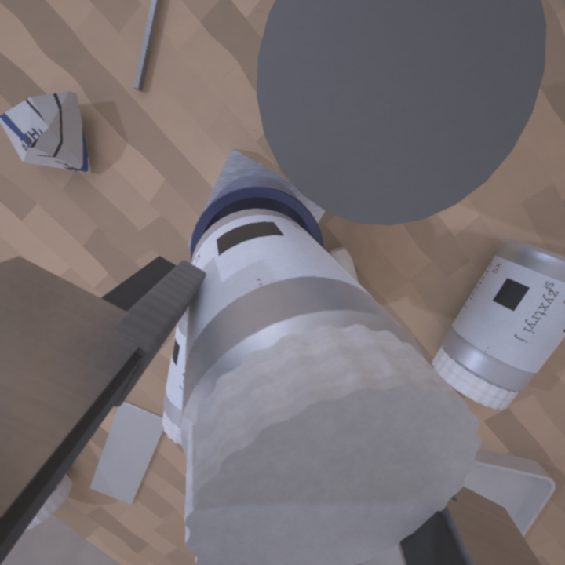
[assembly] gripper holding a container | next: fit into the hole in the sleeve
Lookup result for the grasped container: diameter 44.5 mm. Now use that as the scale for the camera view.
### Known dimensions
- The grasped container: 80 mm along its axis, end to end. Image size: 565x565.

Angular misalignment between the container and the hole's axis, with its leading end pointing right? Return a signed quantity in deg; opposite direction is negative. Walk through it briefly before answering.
Leading end at [255, 269]
50 mm back along its center line: [290, 359]
If it were straight, that would be at [256, 351]
The difference has a component of 34.1 px right
At about 4.6 px/mm, that's 34.1 / 4.6 = 7.4 mm
Its rear end leans asin(7.4 / 50) = 9° that way, so its leading end points left
=> -9
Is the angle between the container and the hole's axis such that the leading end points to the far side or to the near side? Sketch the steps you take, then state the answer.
Leading end at [255, 269]
50 mm back along its center line: [290, 359]
If it were straight, that would be at [256, 351]
The difference has a component of 11.2 px to the far side
At about 3.8 px/mm, that's 11.2 / 3.8 = 2.9 mm
Its rear end leans asin(2.9 / 50) = 3° that way, so its leading end points to the near side
=> Near side
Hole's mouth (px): [258, 255]
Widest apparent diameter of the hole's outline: 115 px
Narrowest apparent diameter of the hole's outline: 109 px
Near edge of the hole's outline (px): [257, 197]
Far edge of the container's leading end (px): [256, 316]
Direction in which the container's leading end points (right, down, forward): [-0.24, -0.44, 0.86]
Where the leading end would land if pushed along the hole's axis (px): [255, 255]
